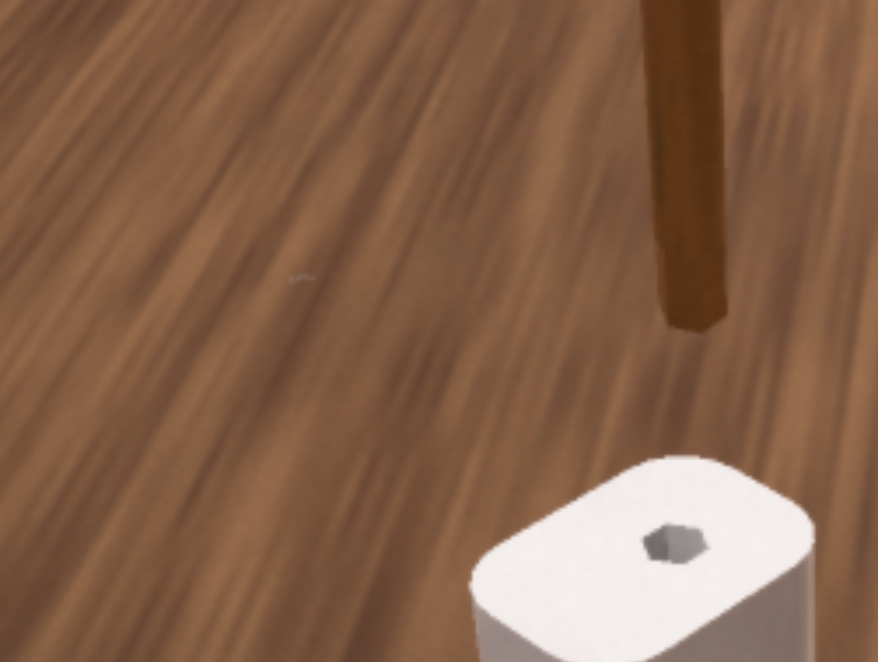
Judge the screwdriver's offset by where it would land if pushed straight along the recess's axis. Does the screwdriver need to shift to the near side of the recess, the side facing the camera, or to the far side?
far

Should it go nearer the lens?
No

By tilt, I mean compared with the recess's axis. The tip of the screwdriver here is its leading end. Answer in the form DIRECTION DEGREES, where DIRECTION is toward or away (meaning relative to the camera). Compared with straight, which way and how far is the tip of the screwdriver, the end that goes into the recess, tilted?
away 11

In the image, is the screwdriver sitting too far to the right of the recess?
Yes

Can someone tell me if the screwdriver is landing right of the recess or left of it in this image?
It's landing right of it.

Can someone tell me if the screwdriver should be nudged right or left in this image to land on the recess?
It should be nudged left.
